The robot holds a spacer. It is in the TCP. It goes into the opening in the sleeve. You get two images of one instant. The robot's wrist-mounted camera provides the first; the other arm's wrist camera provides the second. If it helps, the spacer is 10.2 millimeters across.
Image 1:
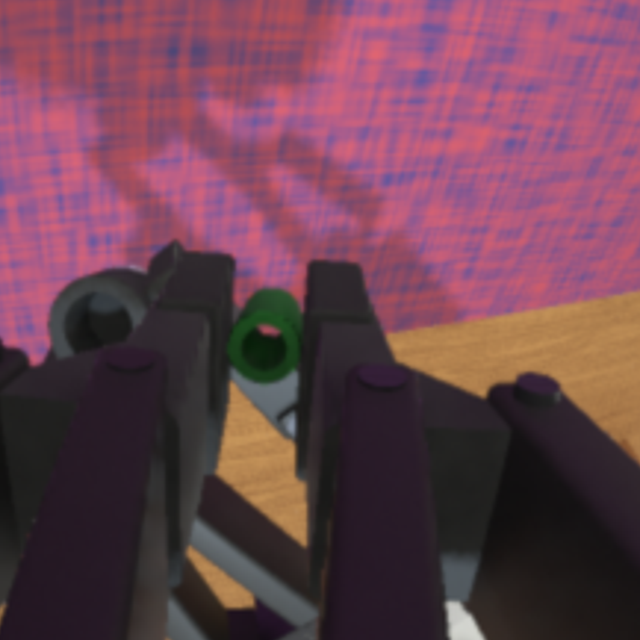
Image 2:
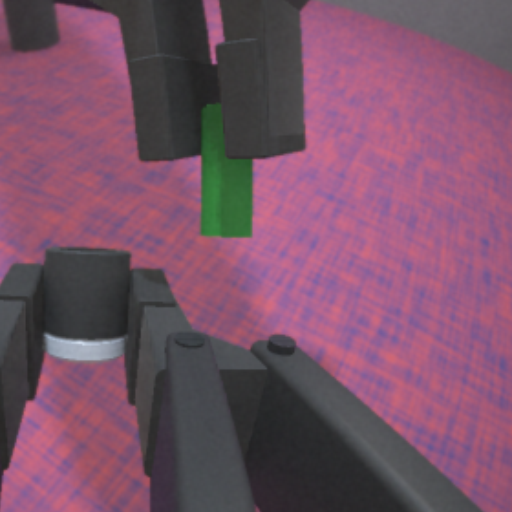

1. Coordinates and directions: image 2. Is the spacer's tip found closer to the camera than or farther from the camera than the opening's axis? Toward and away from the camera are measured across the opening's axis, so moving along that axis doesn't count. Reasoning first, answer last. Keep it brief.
Image 2: tip at (226, 236), opening at (88, 249)
Image 1: tip at (271, 316), opening at (98, 328)
Let g be the gap along the axis, d the offset away from image 2's camera, and s the offset to the right in image 2
s ≈ 28.7 mm
In image 2 it looks 3.9 mm out along the axis: 1.0 g + 0.06 d - 0.01 s = 3.9
In image 1 it looks 13.7 mm across the axis (down is positive): -1.0 d + 0.01 s = 13.7
Solving: g = 5.0 mm, d = -13.4 mm
=> closer
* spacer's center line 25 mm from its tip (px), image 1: (264, 348)
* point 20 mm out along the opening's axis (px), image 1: (65, 349)
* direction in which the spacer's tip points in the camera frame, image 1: [0.00, -0.12, 0.99]
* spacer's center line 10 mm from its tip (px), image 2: (227, 185)
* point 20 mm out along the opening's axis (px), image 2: (92, 161)
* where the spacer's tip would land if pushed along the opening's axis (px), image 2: (224, 261)
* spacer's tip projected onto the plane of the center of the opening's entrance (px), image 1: (272, 312)
